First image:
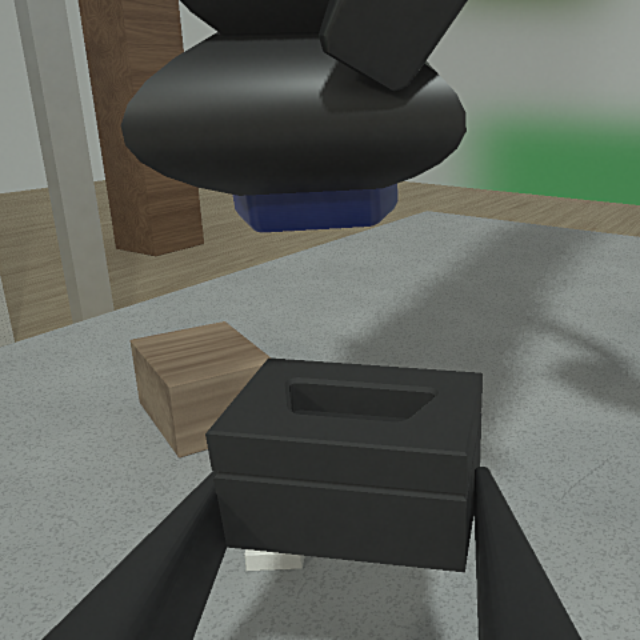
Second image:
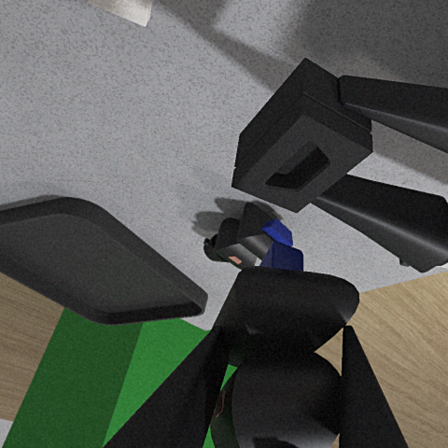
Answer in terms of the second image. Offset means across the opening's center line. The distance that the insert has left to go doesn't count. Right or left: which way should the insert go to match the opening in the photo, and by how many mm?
Right, 4 mm

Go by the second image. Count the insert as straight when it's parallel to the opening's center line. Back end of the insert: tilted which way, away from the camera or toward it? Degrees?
Away from the camera, 2°

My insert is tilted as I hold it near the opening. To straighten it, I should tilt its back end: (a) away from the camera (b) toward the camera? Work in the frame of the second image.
b

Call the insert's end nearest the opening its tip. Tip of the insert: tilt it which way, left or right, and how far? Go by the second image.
3° to the right

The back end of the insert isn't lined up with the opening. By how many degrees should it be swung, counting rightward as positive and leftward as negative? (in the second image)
-3°

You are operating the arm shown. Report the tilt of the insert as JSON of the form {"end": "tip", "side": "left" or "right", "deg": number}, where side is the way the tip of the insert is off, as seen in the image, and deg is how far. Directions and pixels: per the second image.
{"end": "tip", "side": "left", "deg": 3}

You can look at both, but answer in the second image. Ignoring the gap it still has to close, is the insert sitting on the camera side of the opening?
No

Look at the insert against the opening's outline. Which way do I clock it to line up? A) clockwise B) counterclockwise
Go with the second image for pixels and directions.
A

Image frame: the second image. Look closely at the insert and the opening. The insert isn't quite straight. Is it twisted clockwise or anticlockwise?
anticlockwise

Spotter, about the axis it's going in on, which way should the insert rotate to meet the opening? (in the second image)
Clockwise
